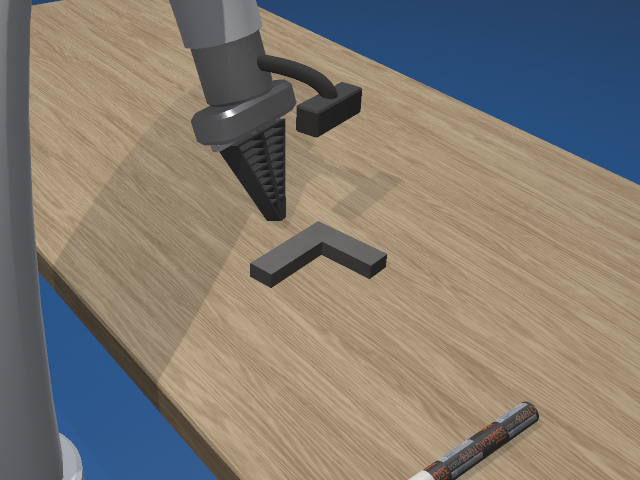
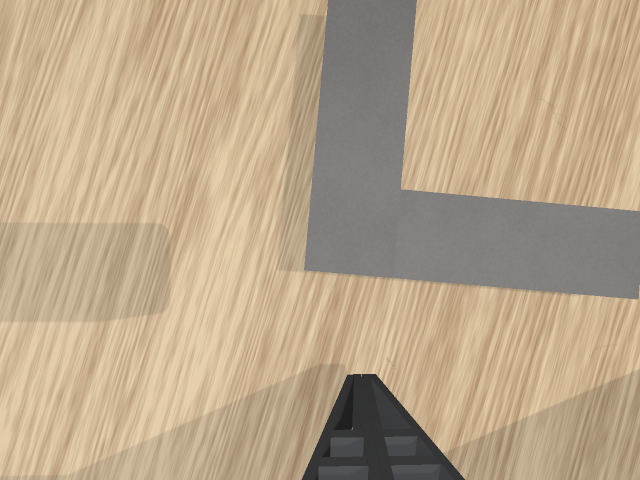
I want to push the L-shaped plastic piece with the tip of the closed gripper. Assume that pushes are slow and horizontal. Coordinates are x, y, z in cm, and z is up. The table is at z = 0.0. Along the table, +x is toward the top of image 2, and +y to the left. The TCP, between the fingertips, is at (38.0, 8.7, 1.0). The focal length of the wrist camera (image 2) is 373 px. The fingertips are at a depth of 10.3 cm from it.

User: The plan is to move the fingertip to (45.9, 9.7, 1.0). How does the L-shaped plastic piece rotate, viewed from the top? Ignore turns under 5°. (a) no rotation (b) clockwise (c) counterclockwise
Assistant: b

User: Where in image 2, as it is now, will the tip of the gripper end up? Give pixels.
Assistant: (324, 113)

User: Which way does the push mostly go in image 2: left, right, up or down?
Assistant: up

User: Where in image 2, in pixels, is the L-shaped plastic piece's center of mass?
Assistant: (426, 187)

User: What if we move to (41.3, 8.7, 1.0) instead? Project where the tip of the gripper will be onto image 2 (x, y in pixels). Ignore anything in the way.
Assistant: (360, 279)
